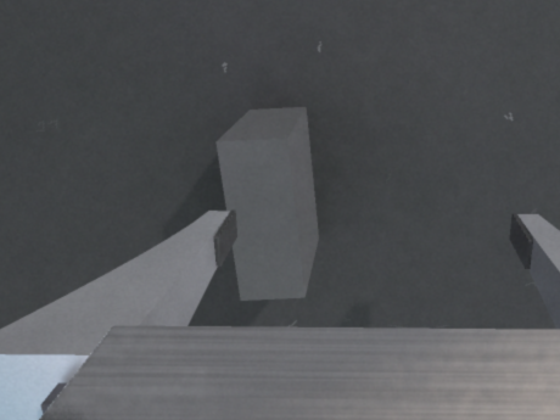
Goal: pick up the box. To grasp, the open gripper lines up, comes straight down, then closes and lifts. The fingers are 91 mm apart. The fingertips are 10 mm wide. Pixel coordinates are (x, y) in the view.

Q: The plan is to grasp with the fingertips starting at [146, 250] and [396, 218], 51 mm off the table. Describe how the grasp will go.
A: The fingers miss it, and close on air.
